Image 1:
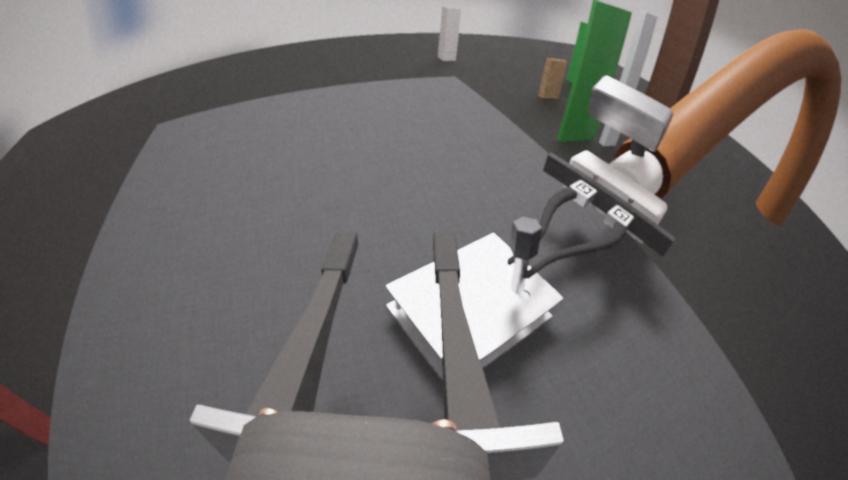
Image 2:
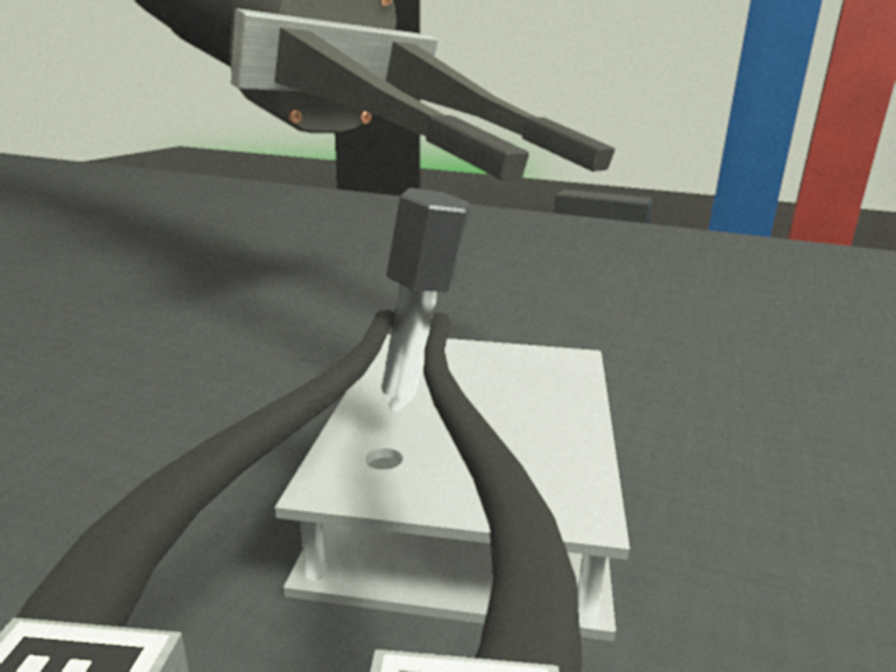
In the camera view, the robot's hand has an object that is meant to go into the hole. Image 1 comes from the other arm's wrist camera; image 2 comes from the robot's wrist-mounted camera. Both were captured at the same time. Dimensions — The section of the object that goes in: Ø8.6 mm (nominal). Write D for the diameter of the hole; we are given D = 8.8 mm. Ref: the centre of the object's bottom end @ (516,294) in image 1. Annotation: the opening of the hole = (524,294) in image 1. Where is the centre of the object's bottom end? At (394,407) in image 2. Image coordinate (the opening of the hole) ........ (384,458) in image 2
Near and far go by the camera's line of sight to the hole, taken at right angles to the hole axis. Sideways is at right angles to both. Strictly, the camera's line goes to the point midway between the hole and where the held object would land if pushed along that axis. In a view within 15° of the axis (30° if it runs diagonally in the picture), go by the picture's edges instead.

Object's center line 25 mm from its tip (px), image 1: (521,263)
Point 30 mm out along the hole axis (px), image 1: (538,263)
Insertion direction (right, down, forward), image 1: [-0.06, 0.70, 0.71]
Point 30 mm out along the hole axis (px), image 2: (381,340)
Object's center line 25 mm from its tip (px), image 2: (413,313)
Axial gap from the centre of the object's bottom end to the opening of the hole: 7.8 mm
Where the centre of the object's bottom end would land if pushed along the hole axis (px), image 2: (395,435)
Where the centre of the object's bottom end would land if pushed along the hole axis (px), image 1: (513,301)

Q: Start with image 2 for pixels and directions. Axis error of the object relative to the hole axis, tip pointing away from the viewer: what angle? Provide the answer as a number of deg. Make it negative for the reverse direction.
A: 1

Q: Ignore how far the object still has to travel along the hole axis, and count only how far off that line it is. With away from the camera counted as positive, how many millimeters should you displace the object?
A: -9.7 mm

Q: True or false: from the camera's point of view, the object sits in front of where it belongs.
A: False

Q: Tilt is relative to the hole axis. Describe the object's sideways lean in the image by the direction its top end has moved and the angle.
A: Right, 10°

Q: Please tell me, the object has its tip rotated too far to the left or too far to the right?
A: Too far to the left.

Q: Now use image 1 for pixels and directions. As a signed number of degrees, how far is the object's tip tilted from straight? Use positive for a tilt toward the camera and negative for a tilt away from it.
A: +4°

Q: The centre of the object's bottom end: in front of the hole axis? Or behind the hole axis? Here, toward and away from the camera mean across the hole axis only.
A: In front
